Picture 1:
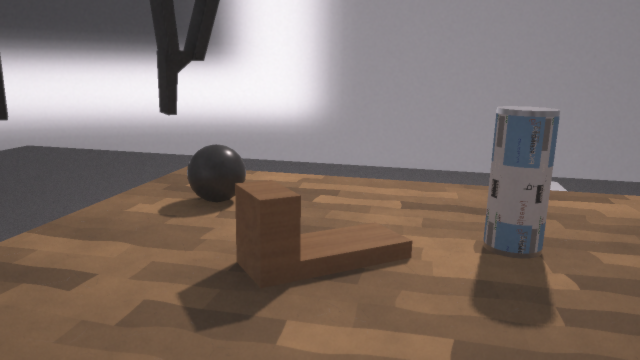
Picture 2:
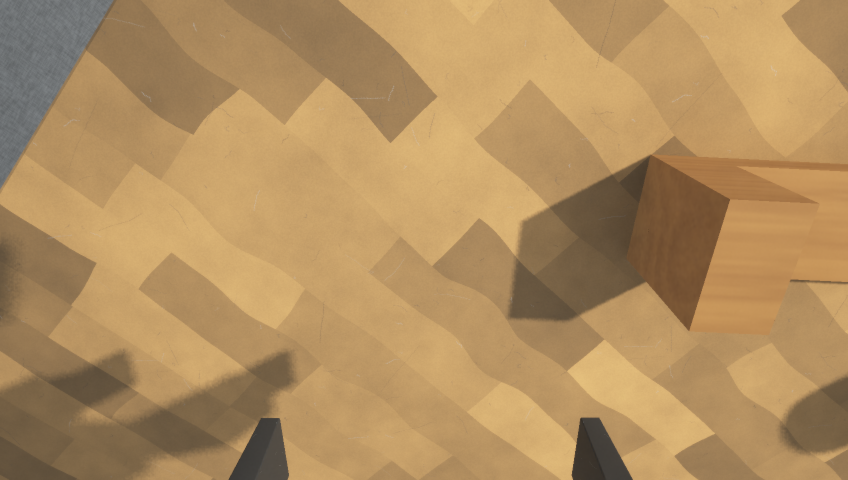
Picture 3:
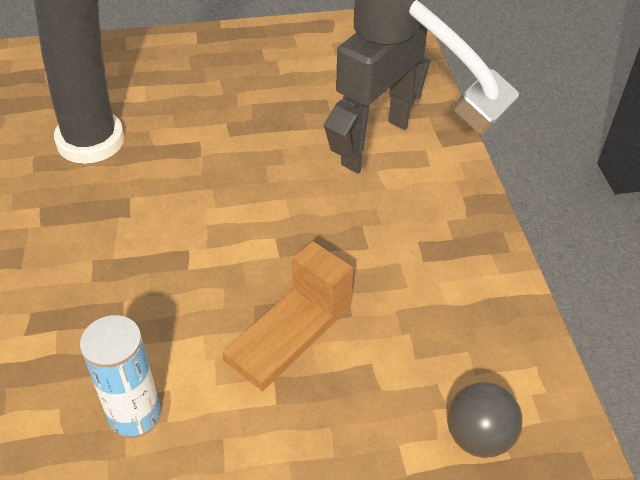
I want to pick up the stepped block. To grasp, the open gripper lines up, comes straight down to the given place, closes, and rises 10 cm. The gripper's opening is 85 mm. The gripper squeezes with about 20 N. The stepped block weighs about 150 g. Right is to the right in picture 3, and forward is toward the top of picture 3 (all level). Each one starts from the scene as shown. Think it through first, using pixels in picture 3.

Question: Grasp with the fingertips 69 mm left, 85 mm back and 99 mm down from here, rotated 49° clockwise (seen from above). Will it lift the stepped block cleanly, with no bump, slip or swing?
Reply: Open fingertips: [274, 263] and [349, 260]
Their height above the table: 36 mm
Way in: clear.
The fingers overlap it by 34 mm from their tips.
They meet a corner or a slope.
That's too steep for friction to hold.
Answer: No

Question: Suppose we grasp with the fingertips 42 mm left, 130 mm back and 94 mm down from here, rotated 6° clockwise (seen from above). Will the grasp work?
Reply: Open fingertips: [309, 313] and [362, 269]
Their height above the table: 42 mm
Way in: clear.
The fingers overlap it by 29 mm from their tips.
Width at the pads: 33 mm
Once gripped, the pads press on it head-on.
Weight: about 150 g
Center of mass: [303, 307], 40 mm horizontally from the middle of where it's gripped
The pads can hold that.
Answer: Yes

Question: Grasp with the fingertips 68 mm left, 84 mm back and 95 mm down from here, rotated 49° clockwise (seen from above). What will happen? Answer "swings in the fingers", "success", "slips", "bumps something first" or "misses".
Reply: Open fingertips: [274, 260] and [350, 257]
Their height above the table: 40 mm
Way in: clear.
The fingers overlap it by 30 mm from their tips.
They meet a corner or a slope.
That's too steep for friction to hold.
Answer: slips

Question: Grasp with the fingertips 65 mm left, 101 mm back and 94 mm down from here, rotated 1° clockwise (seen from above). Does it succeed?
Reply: Open fingertips: [290, 294] and [338, 247]
Their height above the table: 41 mm
Way in: clear.
The fingers overlap it by 29 mm from their tips.
Width at the pads: 33 mm
Once gripped, the pads press on it head-on.
Weight: about 150 g
Center of mass: [303, 307], 35 mm horizontally from the middle of where it's gripped
The pads can hold that.
Answer: Yes.

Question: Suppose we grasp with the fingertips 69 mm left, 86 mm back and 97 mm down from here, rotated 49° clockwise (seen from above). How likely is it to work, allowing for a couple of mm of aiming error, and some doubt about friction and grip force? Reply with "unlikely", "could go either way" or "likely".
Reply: Open fingertips: [274, 262] and [349, 259]
Their height above the table: 38 mm
Way in: clear.
The fingers overlap it by 32 mm from their tips.
They meet a corner or a slope.
That's too steep for friction to hold.
Answer: unlikely
